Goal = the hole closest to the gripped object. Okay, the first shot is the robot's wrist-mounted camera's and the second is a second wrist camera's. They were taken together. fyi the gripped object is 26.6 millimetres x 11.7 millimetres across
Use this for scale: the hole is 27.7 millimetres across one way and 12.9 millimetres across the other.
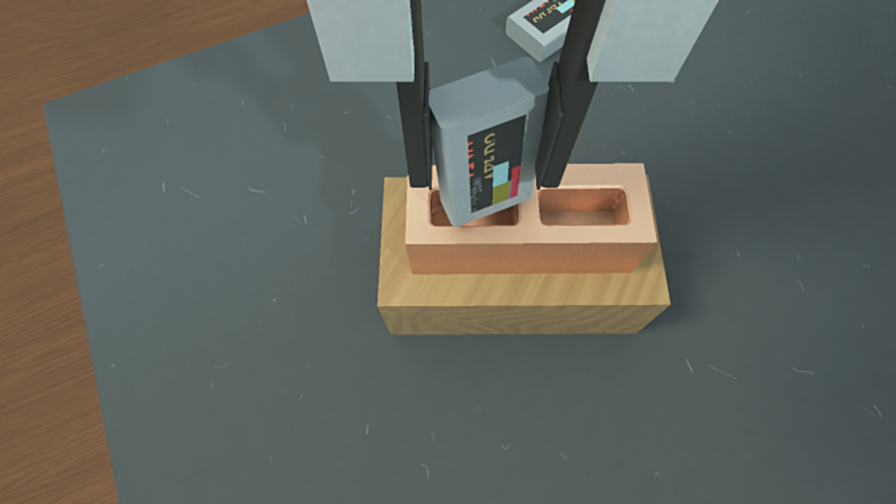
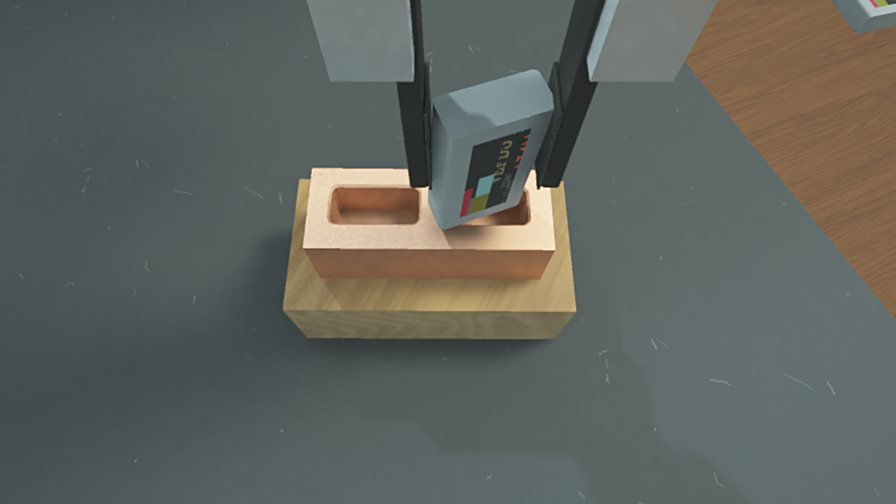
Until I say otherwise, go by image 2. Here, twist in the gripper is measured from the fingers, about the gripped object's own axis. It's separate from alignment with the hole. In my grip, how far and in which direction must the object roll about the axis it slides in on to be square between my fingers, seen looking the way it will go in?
22° clockwise
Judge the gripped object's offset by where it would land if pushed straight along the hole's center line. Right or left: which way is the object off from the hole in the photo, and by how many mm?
Left, 3.4 mm
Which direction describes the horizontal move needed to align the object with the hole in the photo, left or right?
Right
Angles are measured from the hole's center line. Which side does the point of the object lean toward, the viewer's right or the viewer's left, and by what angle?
The viewer's left, 3°
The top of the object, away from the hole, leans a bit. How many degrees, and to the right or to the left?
3° to the right
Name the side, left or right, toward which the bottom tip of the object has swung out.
left
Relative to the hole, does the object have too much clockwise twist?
No.
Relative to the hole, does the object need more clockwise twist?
Yes.
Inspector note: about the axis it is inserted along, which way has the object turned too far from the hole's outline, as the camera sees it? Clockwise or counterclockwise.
counterclockwise
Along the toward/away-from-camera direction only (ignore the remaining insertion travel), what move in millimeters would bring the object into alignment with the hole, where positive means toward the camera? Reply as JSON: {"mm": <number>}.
{"mm": -1.4}
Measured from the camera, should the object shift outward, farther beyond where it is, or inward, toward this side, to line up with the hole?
Outward
